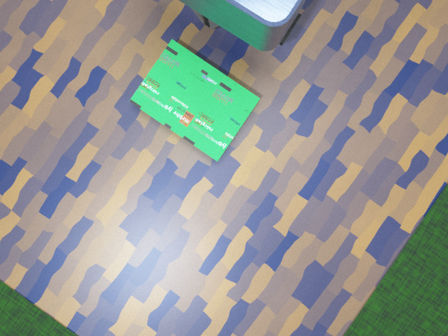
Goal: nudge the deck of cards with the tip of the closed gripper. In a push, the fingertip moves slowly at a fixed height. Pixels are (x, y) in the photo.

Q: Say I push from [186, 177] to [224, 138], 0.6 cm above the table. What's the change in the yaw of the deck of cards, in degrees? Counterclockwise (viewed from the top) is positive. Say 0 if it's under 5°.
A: 20
